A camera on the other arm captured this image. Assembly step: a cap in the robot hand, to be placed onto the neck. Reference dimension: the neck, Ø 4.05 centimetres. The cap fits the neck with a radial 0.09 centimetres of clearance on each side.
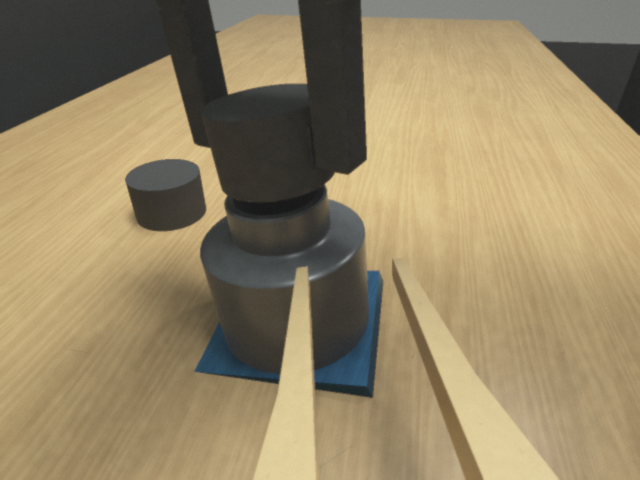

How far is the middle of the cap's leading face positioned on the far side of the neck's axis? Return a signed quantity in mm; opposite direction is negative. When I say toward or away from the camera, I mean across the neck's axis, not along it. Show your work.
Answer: Leading end at (278, 175), neck at (275, 193)
Gap along the axis ≈ 6.4 mm
Pushed straight on, it lands at (281, 189)
Its miss has a component of 2.5 px farther from the camera
Scale that way ≈ 1.15 px/mm
Offset = 2.5 / 1.15 = 2.2 mm
So: 2.2
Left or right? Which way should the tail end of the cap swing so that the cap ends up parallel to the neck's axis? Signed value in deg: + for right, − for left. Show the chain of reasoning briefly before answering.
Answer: Leading end at (278, 175)
20 mm back along its center line: (268, 124)
If it were straight, that would be at (270, 124)
The difference has a component of 1.4 px left
At about 2.77 px/mm, that's 1.4 / 2.77 = 0.5 mm
Its tail end leans asin(0.5 / 20) = 1° that way, so its leading end points right
So: 1
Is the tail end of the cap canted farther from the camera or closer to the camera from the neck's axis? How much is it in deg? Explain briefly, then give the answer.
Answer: If it were straight, the cap would be seen about 65° from end-on
It's seen about 67° from end-on
Its tail end leans 67 - 65 = 2° farther from the camera, so its leading end points closer to the camera
So: 2° farther
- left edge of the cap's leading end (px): (221, 185)
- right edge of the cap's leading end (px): (335, 165)
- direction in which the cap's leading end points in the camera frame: [0.13, 0.84, 0.53]
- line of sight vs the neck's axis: 63°
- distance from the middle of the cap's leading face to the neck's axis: 3.2 mm
